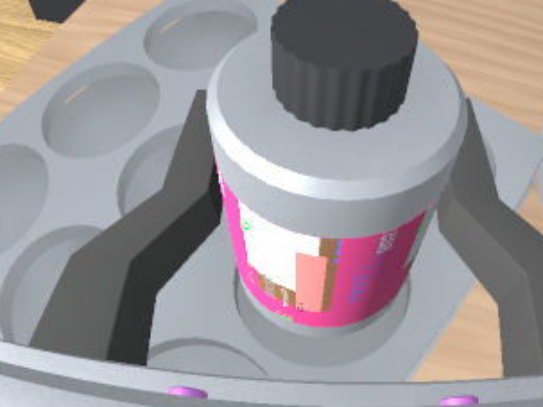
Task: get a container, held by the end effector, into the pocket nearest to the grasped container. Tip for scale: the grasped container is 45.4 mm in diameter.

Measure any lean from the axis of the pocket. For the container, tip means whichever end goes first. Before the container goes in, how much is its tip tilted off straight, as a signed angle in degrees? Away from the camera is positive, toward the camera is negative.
-3°
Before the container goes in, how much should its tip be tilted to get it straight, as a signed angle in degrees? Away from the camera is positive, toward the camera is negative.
+3°
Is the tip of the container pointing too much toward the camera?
Yes
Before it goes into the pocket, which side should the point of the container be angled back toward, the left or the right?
It should be angled back toward the right.
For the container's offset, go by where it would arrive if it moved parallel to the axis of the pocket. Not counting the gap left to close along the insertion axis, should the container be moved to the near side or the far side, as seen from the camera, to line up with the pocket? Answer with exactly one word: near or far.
near
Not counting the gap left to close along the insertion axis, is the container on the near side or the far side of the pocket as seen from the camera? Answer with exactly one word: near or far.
far
